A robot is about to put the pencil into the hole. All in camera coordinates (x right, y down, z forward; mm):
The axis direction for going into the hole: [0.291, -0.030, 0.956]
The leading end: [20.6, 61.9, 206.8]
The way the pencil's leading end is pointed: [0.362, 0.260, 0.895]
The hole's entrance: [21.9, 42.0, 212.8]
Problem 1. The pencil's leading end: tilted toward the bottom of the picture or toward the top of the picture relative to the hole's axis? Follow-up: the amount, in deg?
17° down
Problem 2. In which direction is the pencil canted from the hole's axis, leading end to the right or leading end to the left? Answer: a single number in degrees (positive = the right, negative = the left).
+5
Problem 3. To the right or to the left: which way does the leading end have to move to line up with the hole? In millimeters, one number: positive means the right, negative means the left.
-0.6
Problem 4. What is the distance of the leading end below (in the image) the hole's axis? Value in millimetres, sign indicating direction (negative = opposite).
+19.7
